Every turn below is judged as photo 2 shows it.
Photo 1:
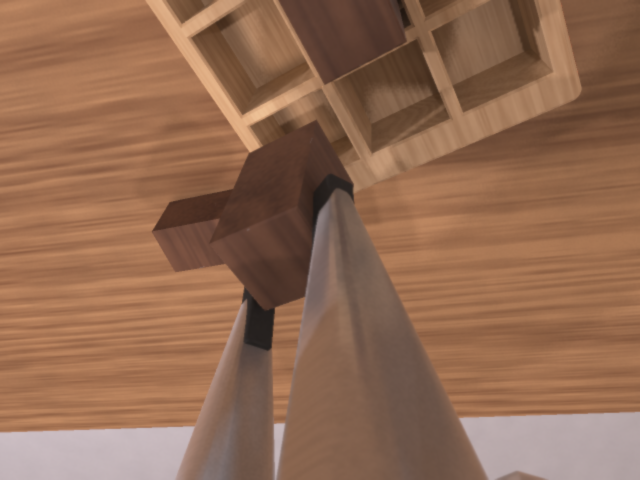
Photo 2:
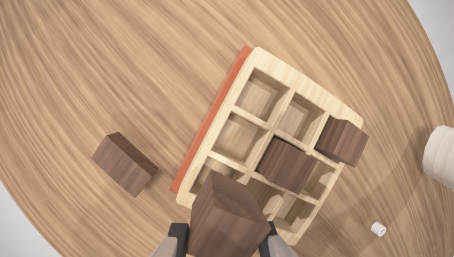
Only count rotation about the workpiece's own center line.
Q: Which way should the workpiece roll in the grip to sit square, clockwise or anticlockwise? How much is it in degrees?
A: Anticlockwise, 28 deg
